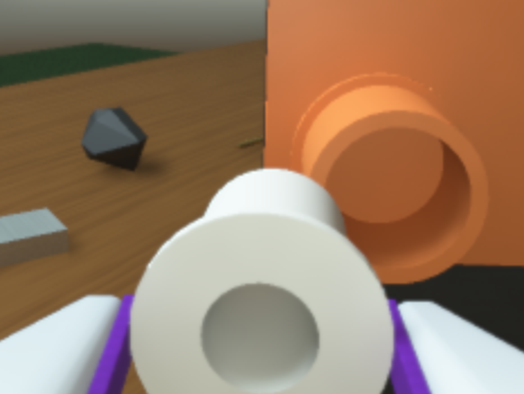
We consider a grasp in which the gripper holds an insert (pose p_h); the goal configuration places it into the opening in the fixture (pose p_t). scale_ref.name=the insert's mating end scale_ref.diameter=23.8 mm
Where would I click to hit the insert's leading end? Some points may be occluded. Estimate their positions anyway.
(273, 239)
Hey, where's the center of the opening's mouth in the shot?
(397, 199)
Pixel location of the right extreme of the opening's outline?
(470, 183)
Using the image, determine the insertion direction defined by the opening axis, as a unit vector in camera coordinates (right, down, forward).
[0.02, -0.17, 0.99]
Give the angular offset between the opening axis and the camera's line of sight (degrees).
22°
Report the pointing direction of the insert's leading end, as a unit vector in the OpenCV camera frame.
[0.07, -0.16, 0.98]
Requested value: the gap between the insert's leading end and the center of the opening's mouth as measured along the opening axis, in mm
1.7 mm
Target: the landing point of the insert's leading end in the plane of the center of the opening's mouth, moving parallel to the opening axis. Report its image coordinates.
(273, 234)
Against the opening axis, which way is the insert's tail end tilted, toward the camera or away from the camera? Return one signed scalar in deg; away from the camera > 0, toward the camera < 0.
-1
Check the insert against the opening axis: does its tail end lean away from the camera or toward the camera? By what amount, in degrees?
Toward, 1°
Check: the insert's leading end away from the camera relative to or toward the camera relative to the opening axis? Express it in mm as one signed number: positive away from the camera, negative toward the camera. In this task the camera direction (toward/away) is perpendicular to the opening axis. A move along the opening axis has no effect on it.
+1.8
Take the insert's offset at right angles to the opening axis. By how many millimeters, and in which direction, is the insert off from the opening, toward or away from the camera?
1.8 mm away from the camera
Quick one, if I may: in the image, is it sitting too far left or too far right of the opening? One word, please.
left
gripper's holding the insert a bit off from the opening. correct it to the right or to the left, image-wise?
to the right
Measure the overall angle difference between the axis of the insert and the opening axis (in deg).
3°
